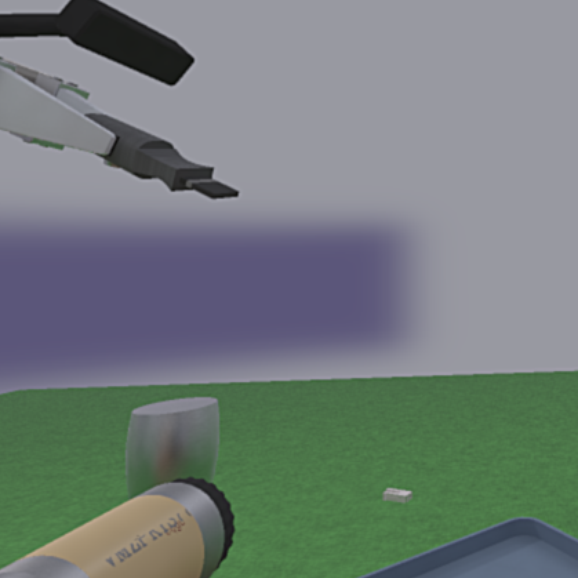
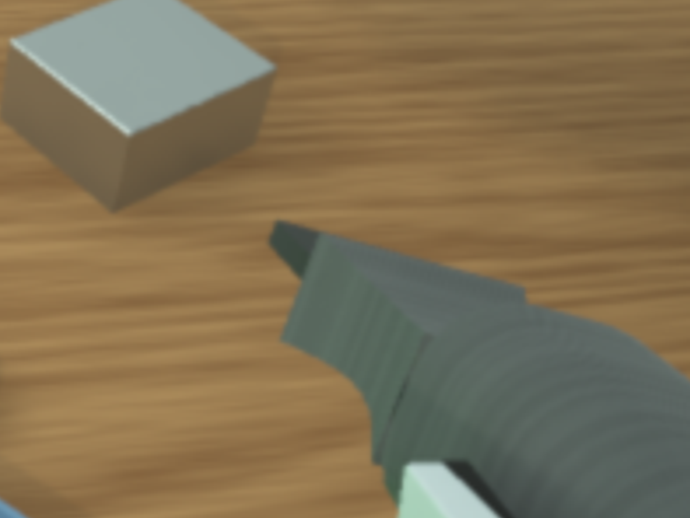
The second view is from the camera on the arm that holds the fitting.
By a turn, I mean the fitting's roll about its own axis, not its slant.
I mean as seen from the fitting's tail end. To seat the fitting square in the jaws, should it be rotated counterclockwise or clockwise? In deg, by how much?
16° counterclockwise
